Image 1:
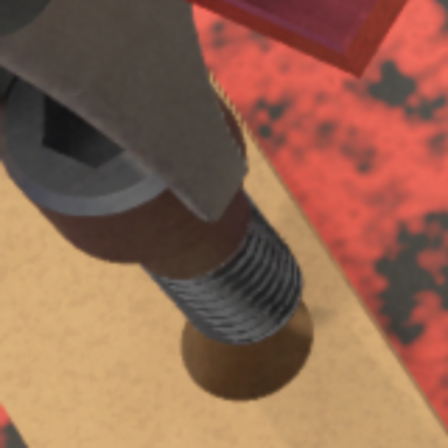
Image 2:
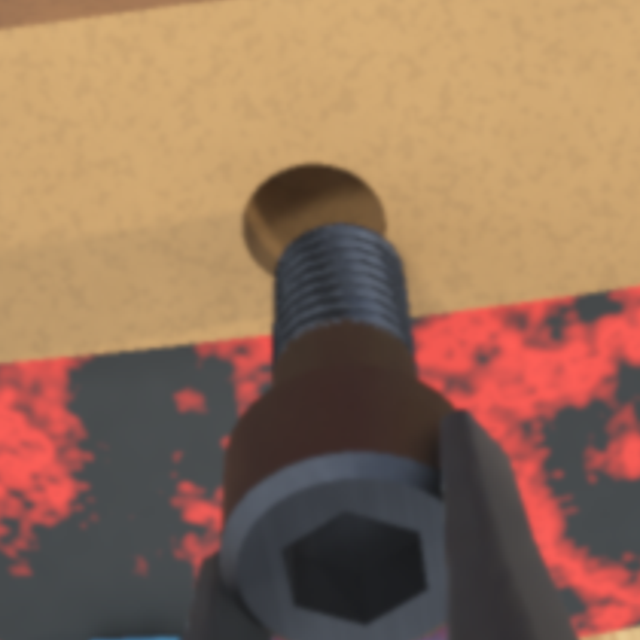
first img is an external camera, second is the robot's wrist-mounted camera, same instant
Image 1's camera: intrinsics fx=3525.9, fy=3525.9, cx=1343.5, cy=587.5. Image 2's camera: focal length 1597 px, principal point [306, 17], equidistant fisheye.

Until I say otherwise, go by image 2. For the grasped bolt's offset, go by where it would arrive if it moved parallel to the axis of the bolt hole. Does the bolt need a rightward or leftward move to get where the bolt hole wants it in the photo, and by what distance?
Leftward, 2.8 mm
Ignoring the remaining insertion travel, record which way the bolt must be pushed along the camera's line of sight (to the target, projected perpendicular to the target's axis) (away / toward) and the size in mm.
Toward, 3.2 mm
